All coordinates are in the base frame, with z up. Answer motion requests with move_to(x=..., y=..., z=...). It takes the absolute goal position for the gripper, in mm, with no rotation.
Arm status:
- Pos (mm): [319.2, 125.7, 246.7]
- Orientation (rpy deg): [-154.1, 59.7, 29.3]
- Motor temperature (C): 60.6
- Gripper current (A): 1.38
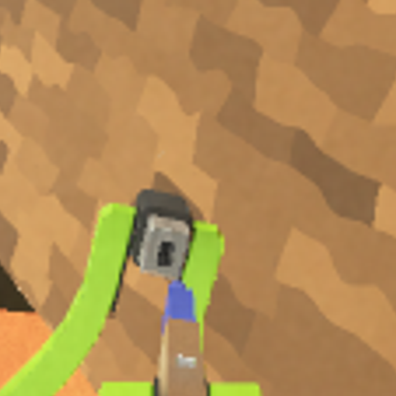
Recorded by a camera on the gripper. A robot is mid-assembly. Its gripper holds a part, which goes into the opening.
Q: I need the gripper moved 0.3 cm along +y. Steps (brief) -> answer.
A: Now at [319.2, 125.7, 246.7]
Move by [0.0, 3.0, 0.0]
x: 319.2 + 0.0 = 319.2
y: 125.7 + 3.0 = 128.7
z: 246.7 + 0.0 = 246.7
=> move_to(x=319.2, y=128.7, z=246.7)
